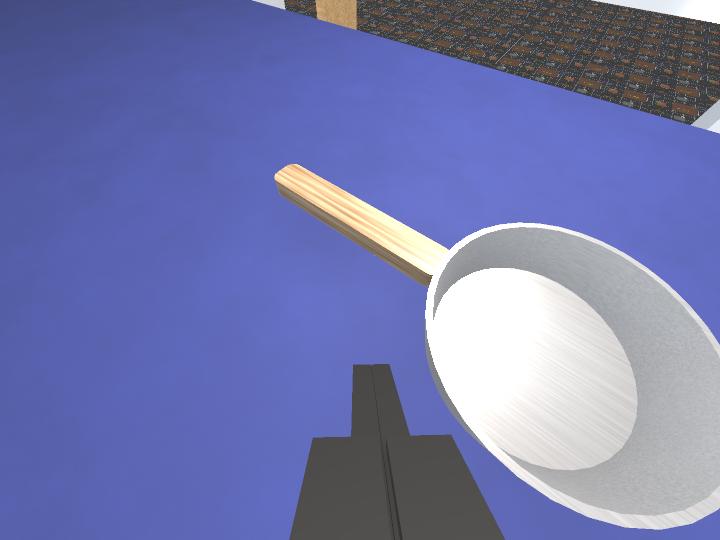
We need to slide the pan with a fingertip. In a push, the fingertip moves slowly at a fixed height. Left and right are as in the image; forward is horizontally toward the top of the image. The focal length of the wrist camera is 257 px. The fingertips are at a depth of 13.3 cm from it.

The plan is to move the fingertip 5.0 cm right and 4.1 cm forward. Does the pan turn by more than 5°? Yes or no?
Yes

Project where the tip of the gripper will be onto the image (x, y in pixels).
[452, 303]

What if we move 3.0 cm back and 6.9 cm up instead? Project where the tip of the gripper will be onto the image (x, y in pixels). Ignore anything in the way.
[387, 470]
